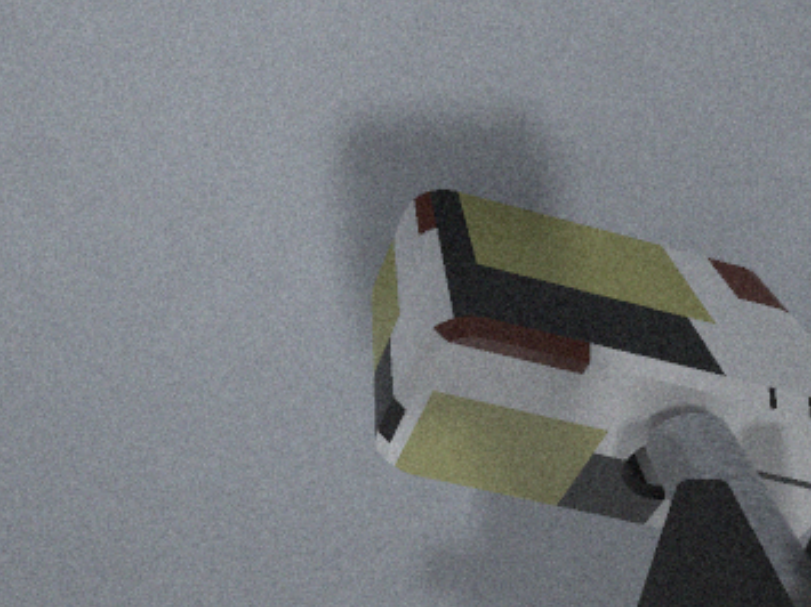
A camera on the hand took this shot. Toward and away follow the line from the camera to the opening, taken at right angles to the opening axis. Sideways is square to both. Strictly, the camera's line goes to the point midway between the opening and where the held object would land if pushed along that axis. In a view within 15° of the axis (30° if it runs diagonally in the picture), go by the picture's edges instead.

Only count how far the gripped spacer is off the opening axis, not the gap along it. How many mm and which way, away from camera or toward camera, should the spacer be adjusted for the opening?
8.8 mm away from the camera.

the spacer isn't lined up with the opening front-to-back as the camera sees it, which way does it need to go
back, away from the camera

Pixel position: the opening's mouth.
[671, 469]

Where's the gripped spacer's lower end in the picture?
[688, 440]

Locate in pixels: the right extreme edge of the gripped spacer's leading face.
[729, 427]

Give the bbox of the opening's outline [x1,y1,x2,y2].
[631, 442, 711, 494]

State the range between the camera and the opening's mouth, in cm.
10.8 cm

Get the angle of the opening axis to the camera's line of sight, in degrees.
60

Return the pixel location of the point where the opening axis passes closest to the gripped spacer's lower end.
[680, 488]

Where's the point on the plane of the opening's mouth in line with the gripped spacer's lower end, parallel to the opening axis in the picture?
[678, 421]

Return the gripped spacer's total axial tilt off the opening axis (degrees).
1
